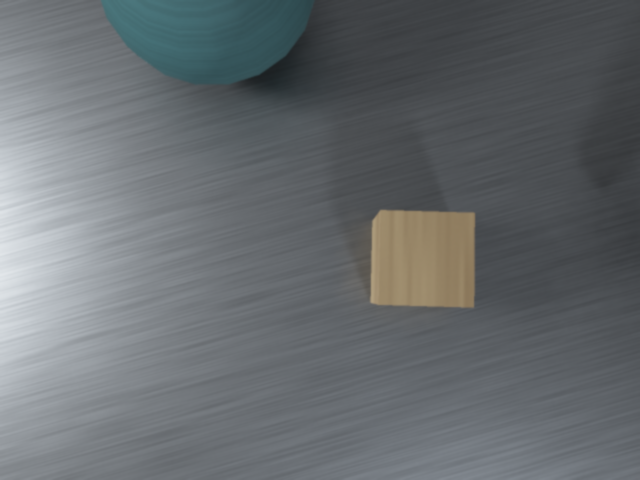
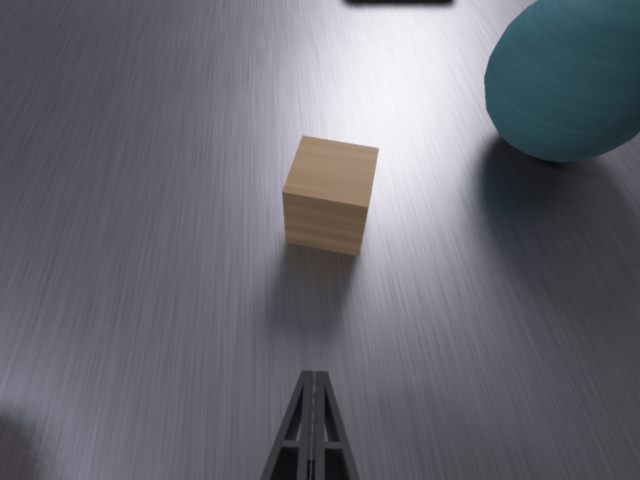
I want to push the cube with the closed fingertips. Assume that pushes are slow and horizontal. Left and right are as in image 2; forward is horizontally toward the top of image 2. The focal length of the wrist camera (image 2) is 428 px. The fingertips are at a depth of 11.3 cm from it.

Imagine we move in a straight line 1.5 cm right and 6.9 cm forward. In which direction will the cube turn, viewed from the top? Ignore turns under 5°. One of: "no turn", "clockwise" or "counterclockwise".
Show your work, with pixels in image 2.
The push goes from (314, 385) to (356, 190).
In image 2, it goes mostly up.
The center of mass is at (331, 196). Projected to the push's height, it's at (331, 186).
The push's line passes right of the center of mass.
Pushing up, right of the center of mass, turns it counterclockwise.
Answer: counterclockwise
